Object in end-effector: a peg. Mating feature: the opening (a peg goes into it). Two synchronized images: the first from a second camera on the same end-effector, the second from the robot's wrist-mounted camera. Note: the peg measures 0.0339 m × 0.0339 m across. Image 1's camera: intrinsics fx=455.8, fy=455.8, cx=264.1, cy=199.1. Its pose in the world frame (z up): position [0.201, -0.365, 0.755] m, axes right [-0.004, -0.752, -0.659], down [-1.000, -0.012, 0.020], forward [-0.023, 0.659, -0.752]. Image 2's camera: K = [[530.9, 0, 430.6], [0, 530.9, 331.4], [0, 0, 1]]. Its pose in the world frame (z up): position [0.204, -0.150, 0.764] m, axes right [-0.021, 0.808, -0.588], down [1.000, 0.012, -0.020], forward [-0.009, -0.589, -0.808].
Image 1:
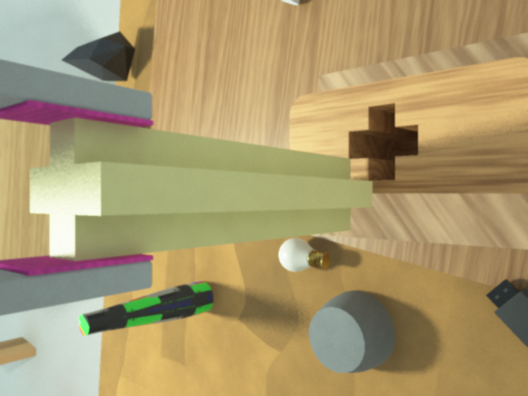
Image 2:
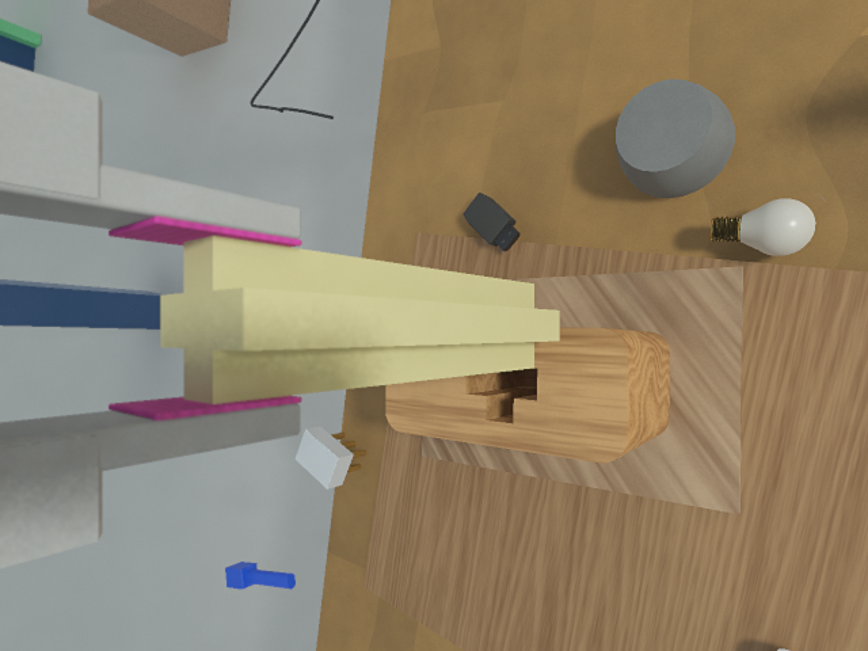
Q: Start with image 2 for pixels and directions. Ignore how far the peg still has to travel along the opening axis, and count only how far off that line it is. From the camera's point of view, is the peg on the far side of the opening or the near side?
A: The near side
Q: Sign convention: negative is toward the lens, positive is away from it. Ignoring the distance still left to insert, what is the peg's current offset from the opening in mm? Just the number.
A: -17
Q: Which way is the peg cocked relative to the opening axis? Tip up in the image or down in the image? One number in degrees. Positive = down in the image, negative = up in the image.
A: -1
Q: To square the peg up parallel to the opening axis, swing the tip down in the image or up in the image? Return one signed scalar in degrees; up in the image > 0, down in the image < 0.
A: -1
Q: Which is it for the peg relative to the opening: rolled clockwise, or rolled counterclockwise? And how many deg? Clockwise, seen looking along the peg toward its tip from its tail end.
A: 0°
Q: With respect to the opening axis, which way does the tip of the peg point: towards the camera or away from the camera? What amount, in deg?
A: 3° towards
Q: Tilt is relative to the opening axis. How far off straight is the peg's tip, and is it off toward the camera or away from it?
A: 3°, toward the camera
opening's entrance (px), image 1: (381, 142)
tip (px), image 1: (339, 194)
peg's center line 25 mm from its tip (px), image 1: (311, 194)
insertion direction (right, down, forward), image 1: [0.66, -0.02, 0.75]
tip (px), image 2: (521, 326)
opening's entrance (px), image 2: (500, 381)
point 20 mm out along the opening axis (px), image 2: (476, 384)
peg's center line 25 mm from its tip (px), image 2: (488, 325)
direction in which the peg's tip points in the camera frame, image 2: [0.62, 0.00, 0.78]
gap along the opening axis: 12 mm
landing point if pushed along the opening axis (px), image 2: (533, 326)
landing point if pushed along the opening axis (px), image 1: (352, 194)
